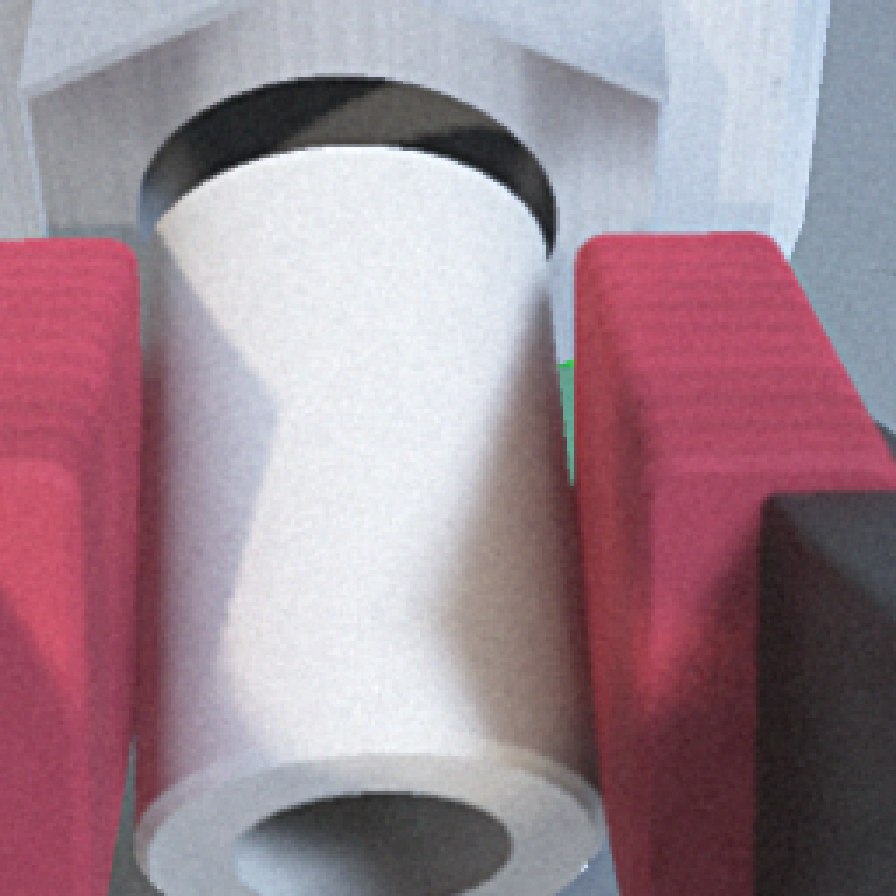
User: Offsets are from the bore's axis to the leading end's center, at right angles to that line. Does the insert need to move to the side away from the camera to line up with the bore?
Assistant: No

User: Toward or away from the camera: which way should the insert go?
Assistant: Toward the camera

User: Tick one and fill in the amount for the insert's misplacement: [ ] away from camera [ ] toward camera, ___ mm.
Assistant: Away from camera, 2.1 mm

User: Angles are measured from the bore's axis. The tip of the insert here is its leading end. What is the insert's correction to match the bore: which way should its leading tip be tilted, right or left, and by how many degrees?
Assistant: Right, 4 degrees

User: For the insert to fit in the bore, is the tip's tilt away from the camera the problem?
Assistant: No
